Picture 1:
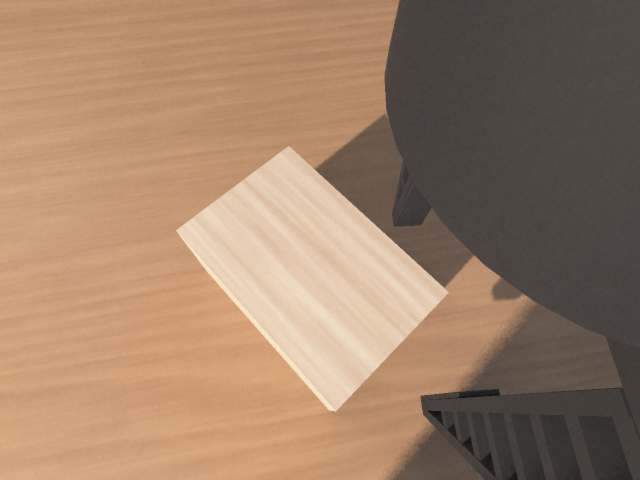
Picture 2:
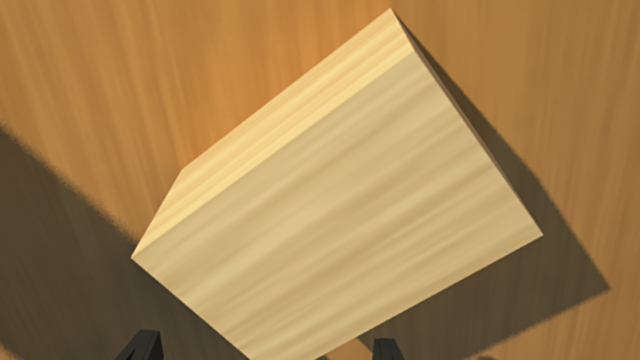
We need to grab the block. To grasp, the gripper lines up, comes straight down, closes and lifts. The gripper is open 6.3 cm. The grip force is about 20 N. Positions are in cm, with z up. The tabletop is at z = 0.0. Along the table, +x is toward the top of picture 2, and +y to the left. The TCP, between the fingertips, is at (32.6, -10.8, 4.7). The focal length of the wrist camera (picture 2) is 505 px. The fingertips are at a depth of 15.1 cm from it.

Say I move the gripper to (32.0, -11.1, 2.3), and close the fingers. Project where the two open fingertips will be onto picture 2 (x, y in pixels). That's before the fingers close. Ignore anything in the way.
(194, 304) and (376, 311)

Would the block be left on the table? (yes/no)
yes

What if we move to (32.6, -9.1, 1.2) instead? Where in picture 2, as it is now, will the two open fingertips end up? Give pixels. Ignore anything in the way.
(143, 270) and (318, 276)

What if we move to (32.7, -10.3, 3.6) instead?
(156, 314) and (354, 321)

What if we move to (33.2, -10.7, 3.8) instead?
(166, 306) and (370, 313)

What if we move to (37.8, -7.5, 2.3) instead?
(48, 151) and (262, 157)

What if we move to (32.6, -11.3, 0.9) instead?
(207, 265) and (379, 271)
